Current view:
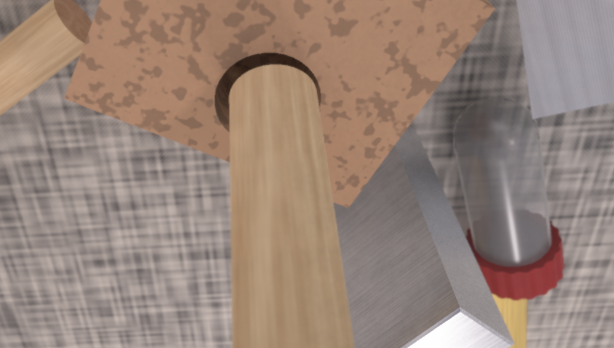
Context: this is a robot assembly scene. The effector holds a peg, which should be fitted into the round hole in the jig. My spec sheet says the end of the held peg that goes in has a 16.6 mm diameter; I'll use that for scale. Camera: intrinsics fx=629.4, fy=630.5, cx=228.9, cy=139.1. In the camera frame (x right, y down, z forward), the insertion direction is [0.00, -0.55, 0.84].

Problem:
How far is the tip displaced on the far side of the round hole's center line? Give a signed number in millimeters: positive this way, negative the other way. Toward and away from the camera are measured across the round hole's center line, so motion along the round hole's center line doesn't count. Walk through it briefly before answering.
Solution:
Tip at (272, 97), round hole at (267, 101)
Gap along the axis ≈ 3.9 mm
Pushed straight in, it lands at (271, 88)
Its miss has a component of 12.7 px closer to the camera
Scale that way ≈ 4.46 px/mm
Offset = 12.7 / 4.46 = 2.8 mm
Answer: -2.8

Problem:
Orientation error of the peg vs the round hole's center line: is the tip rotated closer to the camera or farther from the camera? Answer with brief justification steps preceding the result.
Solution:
If it were straight, the peg would be seen about 30° from end-on
It's seen about 44° from end-on
Its tail end leans 44 - 30 = 14° farther from the camera, so its tip points closer to the camera
Answer: Closer

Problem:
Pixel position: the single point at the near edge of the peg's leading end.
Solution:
(269, 64)

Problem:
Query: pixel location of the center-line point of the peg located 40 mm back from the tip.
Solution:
(288, 287)

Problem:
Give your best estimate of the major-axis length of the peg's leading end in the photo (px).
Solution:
88 px

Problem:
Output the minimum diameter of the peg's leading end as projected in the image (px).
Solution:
63 px

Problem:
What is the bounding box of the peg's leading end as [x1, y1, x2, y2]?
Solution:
[229, 64, 316, 128]

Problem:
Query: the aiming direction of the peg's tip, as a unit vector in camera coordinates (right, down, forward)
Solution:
[-0.01, -0.74, 0.67]

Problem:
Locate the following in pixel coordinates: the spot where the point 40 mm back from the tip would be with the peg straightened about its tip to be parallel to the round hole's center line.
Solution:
(289, 242)
